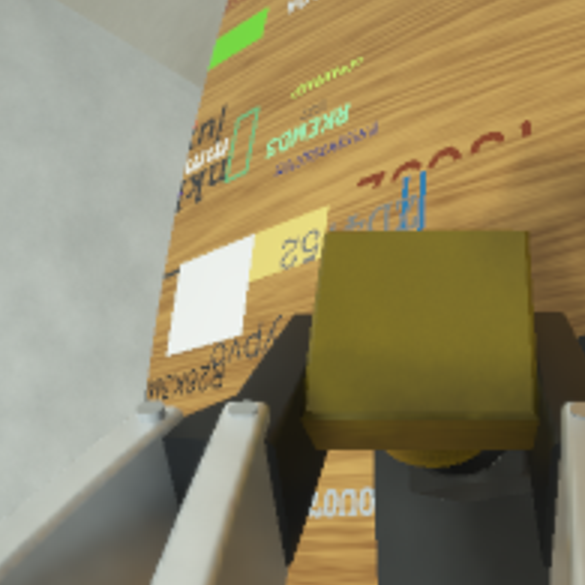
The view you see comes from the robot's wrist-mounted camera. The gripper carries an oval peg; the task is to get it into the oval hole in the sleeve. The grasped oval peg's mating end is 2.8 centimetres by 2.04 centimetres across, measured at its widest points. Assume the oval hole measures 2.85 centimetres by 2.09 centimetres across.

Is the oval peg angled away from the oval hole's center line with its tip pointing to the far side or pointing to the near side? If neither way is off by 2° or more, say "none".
far side

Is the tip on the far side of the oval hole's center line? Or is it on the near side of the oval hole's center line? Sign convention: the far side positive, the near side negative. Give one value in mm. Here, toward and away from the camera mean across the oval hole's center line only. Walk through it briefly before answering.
Tip at (433, 426), oval hole at (461, 433)
Gap along the axis ≈ 13.1 mm
Pushed straight in, it lands at (463, 436)
Its miss has a component of 3.0 px to the near side
Scale that way ≈ 3.29 px/mm
Offset = 3.0 / 3.29 = 0.9 mm
Answer: -0.9

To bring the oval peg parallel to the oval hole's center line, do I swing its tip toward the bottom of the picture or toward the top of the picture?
up
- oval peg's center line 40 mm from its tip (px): (424, 341)
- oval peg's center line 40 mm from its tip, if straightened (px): (314, 386)
